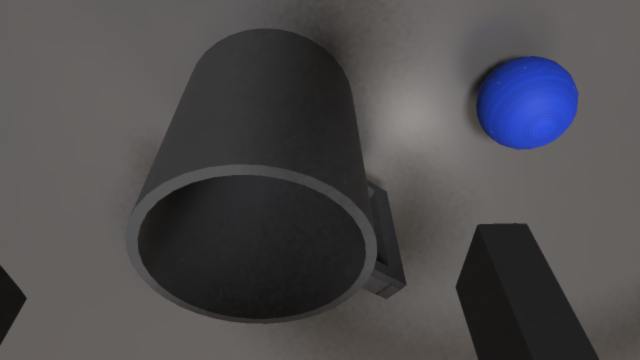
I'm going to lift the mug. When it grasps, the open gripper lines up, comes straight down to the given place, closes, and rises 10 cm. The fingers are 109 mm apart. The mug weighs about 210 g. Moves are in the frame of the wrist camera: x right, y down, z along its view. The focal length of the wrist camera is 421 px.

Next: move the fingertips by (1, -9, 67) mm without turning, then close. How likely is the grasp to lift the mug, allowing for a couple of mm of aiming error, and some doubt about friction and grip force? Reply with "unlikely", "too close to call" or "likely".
likely

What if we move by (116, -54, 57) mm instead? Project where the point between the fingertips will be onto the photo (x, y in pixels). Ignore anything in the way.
(577, 84)

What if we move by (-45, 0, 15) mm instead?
(85, 248)
